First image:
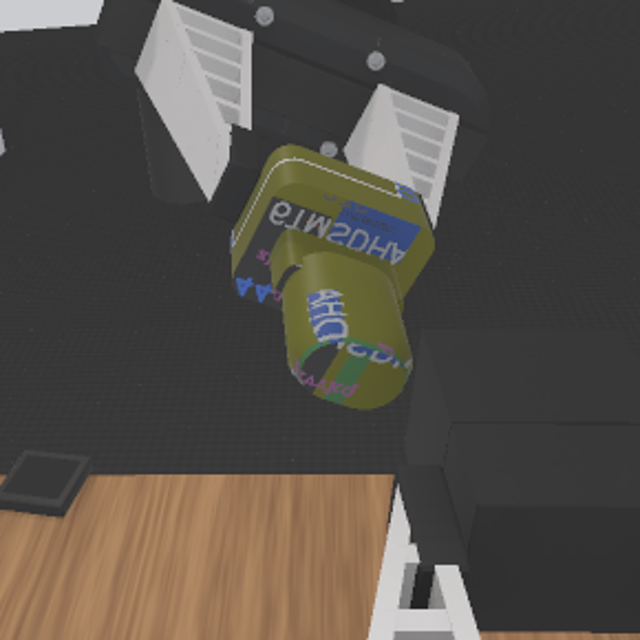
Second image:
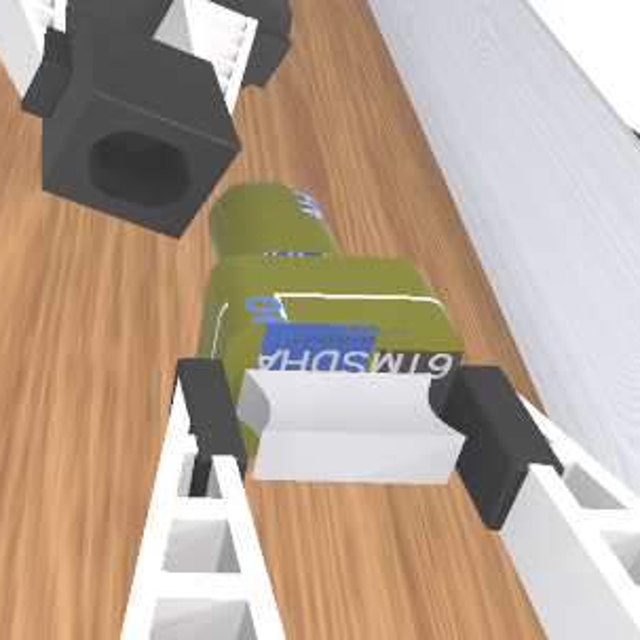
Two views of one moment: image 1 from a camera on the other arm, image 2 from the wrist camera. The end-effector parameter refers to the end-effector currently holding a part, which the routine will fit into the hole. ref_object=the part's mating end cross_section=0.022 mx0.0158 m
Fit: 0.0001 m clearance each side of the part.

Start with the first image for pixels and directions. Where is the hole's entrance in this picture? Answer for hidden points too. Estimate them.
[506, 389]
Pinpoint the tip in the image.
[353, 376]
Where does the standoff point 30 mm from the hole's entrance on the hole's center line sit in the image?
[465, 289]
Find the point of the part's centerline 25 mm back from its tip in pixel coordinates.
[336, 289]
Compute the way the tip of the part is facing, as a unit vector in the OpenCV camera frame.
[0.00, 0.54, -0.84]
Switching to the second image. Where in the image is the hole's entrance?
[139, 170]
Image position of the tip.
[258, 208]
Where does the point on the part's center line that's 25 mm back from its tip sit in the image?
[290, 289]
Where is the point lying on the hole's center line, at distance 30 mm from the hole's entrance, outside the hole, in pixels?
[154, 270]
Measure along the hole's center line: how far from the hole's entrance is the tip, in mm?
0.7 mm
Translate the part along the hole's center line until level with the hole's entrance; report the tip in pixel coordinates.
[257, 206]
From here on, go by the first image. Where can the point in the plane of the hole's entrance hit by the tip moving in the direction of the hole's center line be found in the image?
[353, 379]
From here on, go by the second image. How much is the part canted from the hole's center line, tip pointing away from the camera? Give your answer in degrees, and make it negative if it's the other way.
1
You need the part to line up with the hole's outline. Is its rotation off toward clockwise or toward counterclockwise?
It's off toward counterclockwise.
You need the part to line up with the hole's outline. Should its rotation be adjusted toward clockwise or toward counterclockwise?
It should be adjusted toward clockwise.
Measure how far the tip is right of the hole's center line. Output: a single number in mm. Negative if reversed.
20.9
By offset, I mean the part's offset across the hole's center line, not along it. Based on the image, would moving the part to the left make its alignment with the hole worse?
No
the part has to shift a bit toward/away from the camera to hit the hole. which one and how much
toward, 15.3 mm
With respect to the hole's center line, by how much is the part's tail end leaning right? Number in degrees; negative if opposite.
1
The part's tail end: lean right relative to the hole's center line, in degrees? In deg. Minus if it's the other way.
1
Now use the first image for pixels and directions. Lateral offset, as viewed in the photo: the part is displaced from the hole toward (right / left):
Left
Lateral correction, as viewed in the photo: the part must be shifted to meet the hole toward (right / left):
Right
